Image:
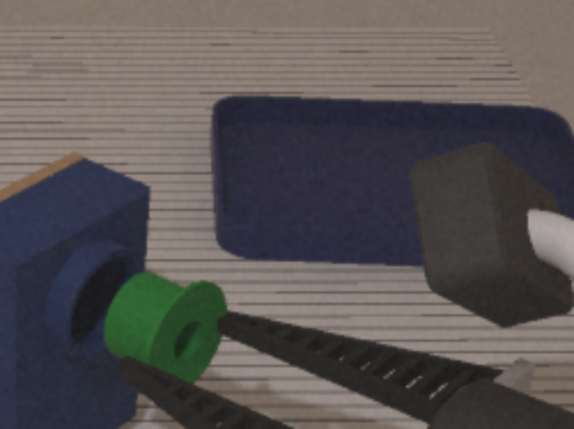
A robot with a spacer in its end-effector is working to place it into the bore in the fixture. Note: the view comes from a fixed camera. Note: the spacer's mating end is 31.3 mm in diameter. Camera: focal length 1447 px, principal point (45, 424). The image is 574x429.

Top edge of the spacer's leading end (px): (154, 273)
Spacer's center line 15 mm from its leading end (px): (167, 330)
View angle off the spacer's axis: 58°
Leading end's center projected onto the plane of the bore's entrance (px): (106, 299)

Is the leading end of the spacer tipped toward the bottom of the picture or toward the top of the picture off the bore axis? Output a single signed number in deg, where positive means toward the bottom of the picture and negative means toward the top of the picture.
0
